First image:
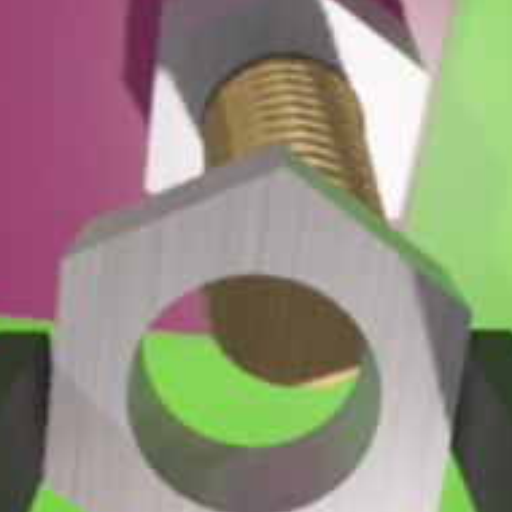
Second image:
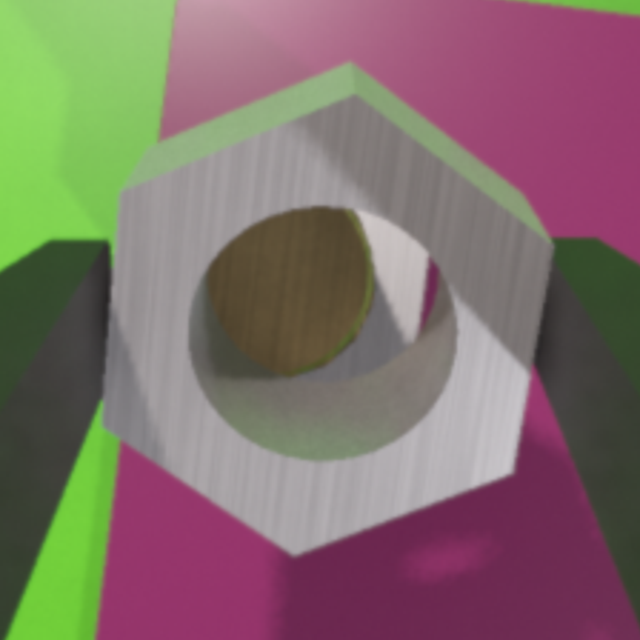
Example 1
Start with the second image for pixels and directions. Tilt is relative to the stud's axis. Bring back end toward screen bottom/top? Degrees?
Toward screen top, 18°
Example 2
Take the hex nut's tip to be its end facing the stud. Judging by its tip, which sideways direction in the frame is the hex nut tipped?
Left
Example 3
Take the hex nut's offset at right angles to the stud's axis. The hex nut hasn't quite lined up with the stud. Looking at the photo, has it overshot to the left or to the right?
It has overshot to the right.
